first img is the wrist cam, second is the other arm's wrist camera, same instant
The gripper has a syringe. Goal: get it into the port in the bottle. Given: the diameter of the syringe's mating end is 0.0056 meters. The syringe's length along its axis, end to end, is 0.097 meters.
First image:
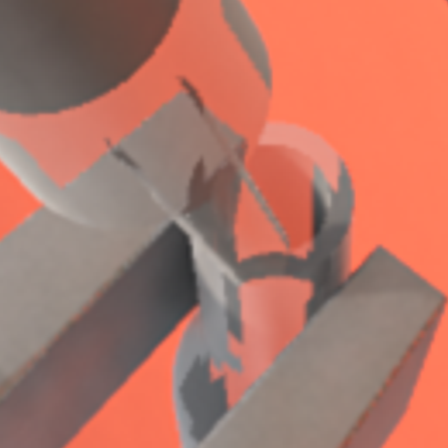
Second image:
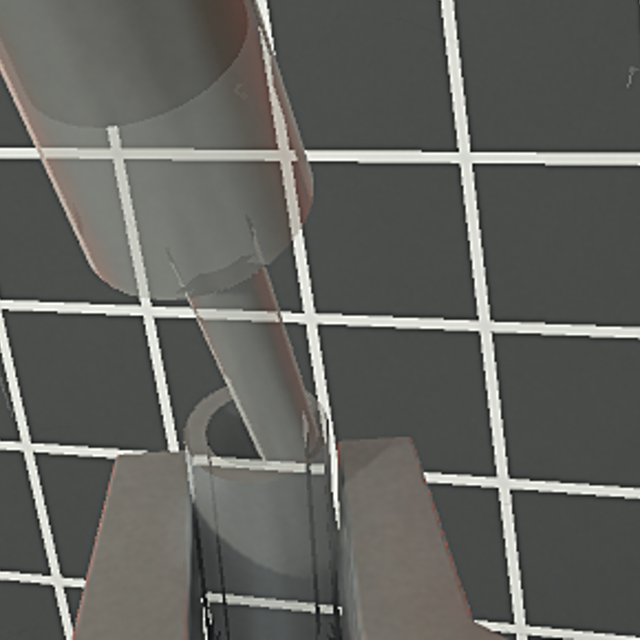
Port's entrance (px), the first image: [270, 198]
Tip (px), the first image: [254, 252]
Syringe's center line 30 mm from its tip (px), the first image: [100, 51]
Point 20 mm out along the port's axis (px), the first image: [266, 66]
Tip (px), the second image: [287, 439]
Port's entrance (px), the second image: [256, 429]
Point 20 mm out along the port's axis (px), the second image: [238, 209]
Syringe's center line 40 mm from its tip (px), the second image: [121, 11]
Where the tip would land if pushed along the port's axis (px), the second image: [289, 468]
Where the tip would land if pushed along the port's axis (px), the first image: [255, 267]

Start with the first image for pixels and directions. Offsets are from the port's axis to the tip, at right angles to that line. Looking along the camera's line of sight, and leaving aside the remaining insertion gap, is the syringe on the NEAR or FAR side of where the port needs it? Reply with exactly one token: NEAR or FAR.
NEAR

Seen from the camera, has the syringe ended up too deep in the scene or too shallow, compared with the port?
Too shallow

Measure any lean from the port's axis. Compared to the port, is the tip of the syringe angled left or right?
Right.
